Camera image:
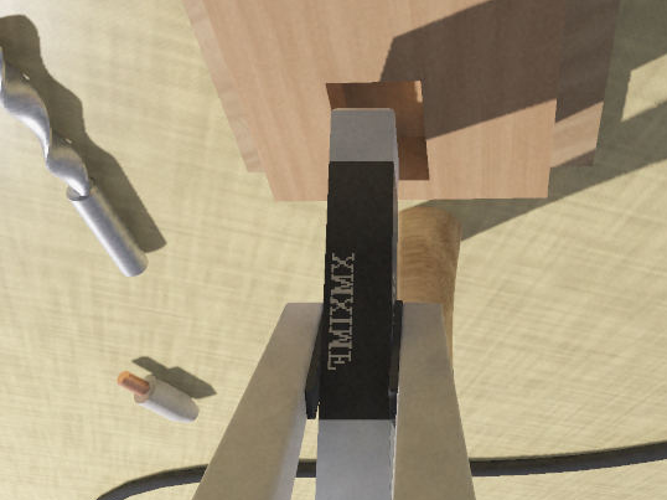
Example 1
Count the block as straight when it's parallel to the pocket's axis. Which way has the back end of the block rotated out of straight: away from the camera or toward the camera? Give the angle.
Away from the camera, 17.6°
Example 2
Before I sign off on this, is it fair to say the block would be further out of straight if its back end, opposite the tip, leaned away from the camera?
Yes
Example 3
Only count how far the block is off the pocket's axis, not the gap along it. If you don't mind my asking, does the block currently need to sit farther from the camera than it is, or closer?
farther
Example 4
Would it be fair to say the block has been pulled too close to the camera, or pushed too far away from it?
pulled
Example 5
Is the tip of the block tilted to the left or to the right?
The tip is tilted to the left.
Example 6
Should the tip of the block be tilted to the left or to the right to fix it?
The tip should be tilted to the right.
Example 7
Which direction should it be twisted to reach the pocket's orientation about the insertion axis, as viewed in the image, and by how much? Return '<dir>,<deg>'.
counterclockwise,4.0
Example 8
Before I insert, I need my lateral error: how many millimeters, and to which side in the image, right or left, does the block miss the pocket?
2 mm, left
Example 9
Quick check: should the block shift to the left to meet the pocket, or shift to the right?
It should shift to the right.
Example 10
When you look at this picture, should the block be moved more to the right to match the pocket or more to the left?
right
